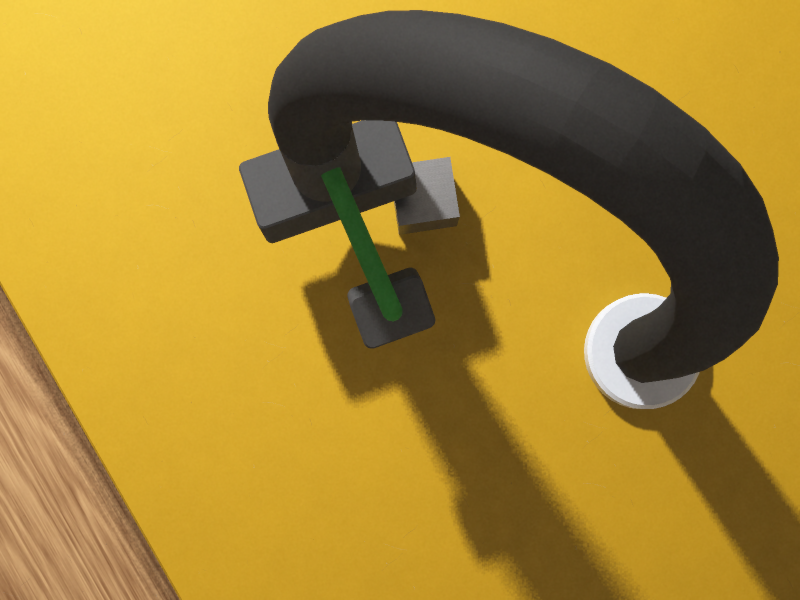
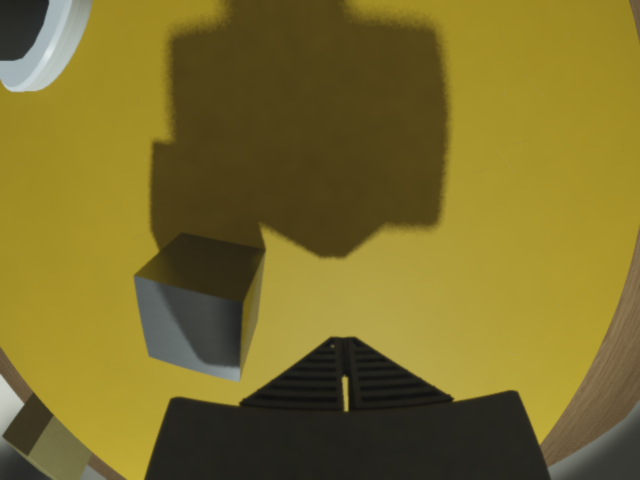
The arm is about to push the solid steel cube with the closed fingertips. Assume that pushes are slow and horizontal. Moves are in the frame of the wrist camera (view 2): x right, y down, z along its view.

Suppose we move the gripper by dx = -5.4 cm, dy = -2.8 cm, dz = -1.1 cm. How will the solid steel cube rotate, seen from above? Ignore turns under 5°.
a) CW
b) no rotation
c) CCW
c

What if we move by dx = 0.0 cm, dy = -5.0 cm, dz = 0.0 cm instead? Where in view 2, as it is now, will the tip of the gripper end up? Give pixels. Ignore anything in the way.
[343, 231]

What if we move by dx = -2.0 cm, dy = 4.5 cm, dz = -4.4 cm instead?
[293, 479]
